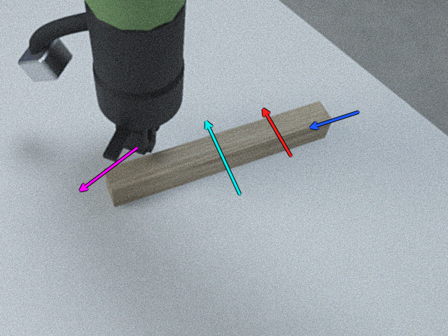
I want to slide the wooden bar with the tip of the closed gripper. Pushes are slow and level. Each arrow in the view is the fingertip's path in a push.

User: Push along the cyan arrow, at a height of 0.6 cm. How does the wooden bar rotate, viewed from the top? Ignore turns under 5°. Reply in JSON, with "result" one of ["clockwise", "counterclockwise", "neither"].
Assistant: {"result": "counterclockwise"}
